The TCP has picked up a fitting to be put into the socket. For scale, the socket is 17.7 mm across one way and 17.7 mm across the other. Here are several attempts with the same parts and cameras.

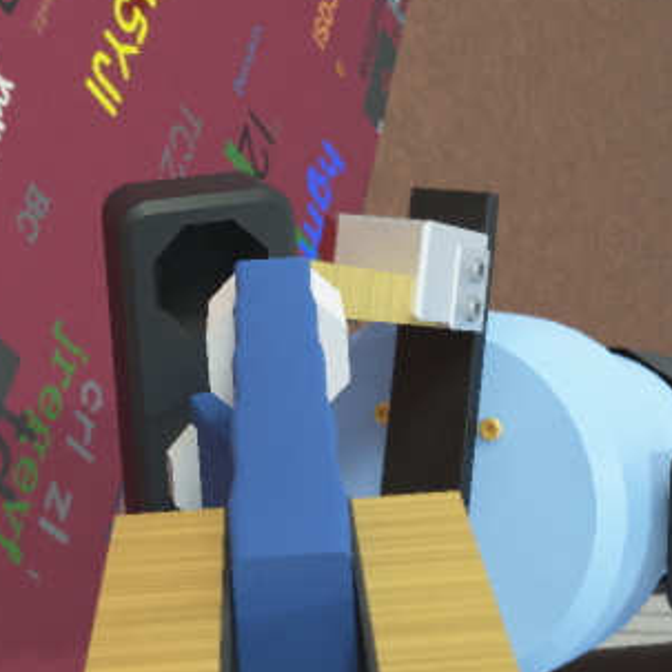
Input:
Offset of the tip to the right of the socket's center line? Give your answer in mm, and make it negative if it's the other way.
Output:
3.0
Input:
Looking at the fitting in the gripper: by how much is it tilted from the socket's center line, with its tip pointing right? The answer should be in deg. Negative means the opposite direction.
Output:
15
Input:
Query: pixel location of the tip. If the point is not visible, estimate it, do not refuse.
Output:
(275, 320)
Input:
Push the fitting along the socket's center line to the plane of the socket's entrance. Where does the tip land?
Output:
(232, 278)
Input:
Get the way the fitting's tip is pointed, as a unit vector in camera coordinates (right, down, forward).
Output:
[-0.04, -0.21, 0.98]
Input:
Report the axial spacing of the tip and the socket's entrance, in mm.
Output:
22.8 mm

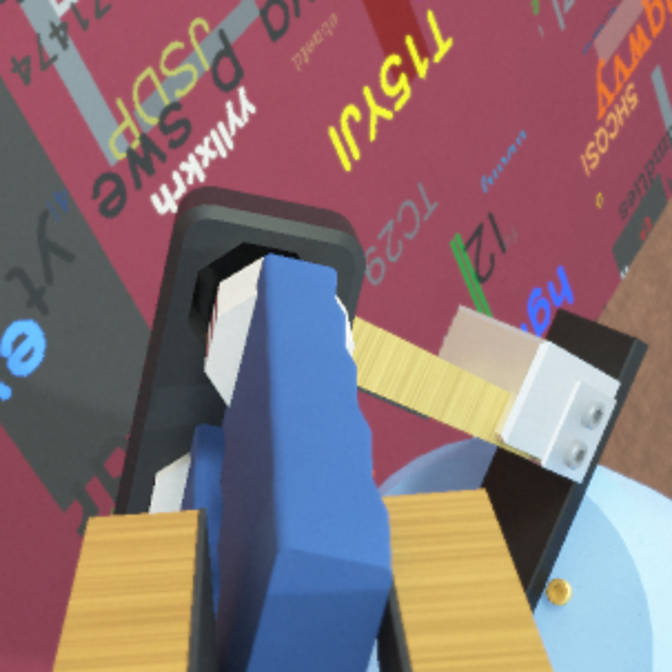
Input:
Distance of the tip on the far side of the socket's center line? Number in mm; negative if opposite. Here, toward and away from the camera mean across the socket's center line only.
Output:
1.0
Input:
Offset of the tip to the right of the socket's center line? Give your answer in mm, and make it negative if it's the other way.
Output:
2.6
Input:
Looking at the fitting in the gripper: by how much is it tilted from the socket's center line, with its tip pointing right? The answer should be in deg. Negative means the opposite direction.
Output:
1
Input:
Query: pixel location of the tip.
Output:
(276, 319)
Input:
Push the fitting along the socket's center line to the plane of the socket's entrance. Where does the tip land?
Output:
(276, 314)
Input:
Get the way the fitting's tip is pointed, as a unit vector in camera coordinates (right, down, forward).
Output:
[-0.04, -0.21, 0.98]
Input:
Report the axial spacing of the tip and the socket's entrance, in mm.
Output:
2.9 mm

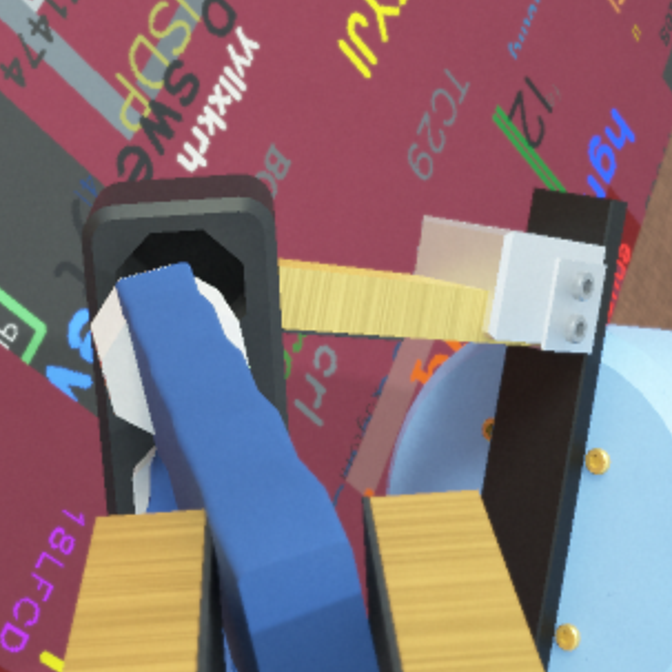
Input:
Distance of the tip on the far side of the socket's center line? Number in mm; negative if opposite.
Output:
2.9
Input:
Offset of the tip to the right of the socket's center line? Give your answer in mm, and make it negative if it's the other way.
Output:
-2.0
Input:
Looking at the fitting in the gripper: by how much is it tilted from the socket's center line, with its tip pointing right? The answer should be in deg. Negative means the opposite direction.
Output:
-11
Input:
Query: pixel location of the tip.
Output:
(160, 330)
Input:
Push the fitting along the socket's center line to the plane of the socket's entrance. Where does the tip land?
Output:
(163, 310)
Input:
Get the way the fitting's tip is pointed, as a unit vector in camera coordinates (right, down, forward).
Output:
[-0.24, -0.20, 0.95]
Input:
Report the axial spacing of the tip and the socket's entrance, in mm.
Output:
8.6 mm

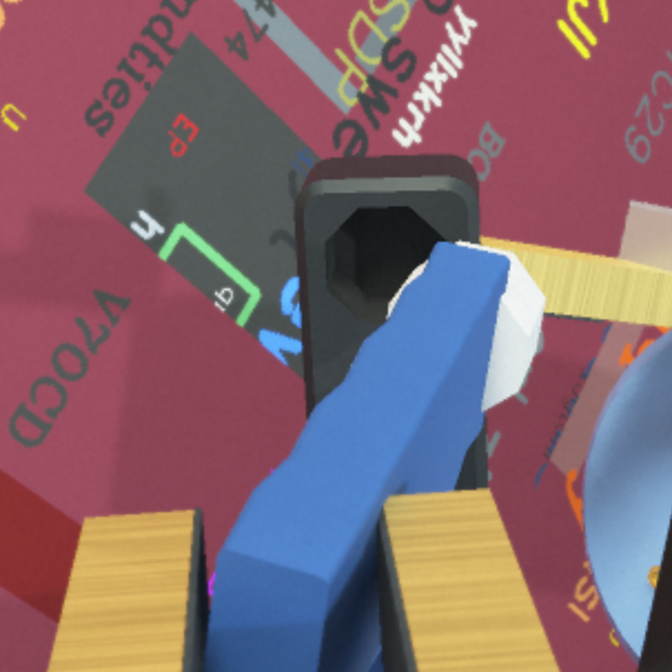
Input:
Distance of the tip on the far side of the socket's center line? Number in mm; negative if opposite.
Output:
-1.6
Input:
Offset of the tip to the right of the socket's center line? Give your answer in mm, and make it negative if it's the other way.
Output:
13.0
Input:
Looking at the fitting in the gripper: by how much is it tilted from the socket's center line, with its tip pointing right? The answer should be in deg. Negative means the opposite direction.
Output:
11
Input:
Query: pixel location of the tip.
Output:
(476, 306)
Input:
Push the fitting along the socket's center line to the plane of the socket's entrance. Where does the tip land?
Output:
(476, 264)
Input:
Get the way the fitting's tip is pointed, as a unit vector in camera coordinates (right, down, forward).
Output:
[0.30, -0.24, 0.92]
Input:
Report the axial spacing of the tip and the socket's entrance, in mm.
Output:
18.3 mm

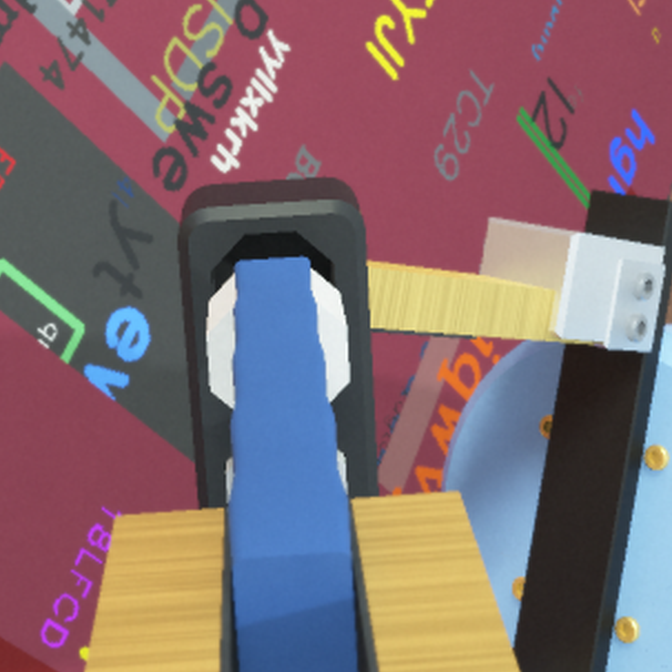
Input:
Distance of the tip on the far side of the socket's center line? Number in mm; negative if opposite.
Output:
0.0
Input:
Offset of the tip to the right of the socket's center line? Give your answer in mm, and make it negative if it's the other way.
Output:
0.0
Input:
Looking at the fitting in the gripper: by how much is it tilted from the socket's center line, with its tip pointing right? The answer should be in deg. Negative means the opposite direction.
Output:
0
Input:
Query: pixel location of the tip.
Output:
(275, 320)
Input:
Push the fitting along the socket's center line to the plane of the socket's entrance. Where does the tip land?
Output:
(274, 292)
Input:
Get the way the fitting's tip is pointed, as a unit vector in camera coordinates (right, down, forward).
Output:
[-0.04, -0.21, 0.98]
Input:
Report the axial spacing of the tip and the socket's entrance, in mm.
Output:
12.2 mm

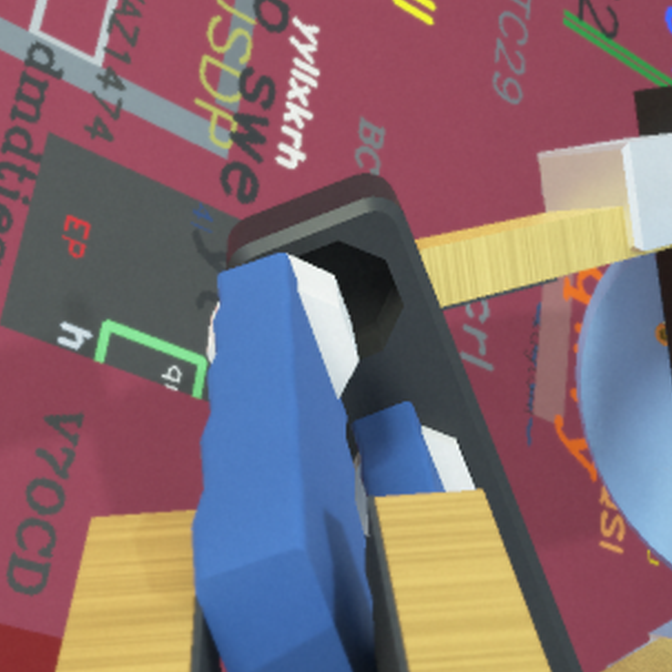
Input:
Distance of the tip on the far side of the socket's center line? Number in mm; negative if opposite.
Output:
-2.7
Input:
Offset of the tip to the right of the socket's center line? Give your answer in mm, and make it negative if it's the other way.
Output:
-7.8
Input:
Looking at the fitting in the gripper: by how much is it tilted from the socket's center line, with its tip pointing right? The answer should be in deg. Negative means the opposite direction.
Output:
1
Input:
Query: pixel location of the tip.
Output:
(281, 318)
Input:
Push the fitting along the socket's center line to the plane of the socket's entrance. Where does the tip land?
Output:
(279, 295)
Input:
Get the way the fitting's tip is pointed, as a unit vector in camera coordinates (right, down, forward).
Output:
[-0.03, -0.21, 0.98]
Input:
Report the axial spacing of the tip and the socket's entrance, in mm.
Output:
9.6 mm
